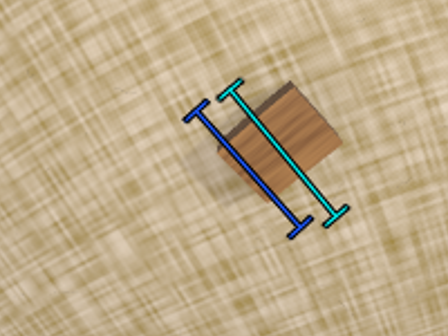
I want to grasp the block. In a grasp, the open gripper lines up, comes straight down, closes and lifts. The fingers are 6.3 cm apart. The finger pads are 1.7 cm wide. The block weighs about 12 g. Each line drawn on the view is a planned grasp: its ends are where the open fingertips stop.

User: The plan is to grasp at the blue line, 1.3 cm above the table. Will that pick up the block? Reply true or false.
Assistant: true
